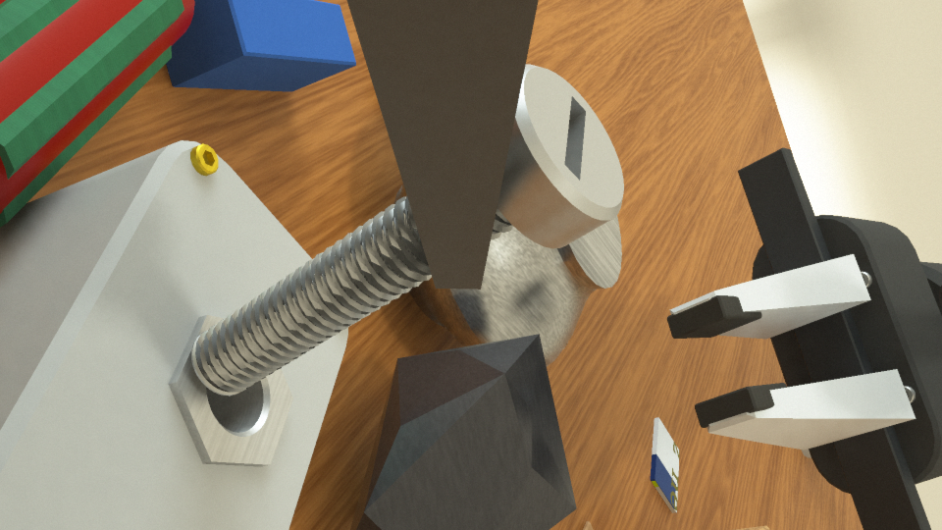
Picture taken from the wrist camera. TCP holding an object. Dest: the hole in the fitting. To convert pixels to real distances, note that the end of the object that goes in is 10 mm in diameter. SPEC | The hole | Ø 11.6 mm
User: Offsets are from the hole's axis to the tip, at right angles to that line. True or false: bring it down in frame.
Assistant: True
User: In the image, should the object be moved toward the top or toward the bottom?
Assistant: Bottom
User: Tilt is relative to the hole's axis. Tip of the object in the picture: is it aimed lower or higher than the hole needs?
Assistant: lower
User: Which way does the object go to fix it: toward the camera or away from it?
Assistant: Away from the camera, 4.0 mm.
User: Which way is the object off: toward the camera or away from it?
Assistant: Toward the camera, 4.0 mm.
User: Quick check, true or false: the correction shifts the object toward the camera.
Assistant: False
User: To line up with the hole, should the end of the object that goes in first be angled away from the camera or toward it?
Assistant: toward
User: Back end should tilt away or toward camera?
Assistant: away
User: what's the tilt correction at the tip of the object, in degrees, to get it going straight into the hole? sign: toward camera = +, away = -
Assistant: +6°
